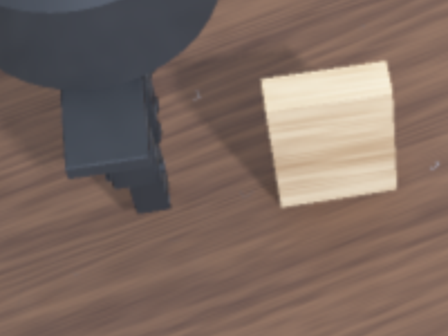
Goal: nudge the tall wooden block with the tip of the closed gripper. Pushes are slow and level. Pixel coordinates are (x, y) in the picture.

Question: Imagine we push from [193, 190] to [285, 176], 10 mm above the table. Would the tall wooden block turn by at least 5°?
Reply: No
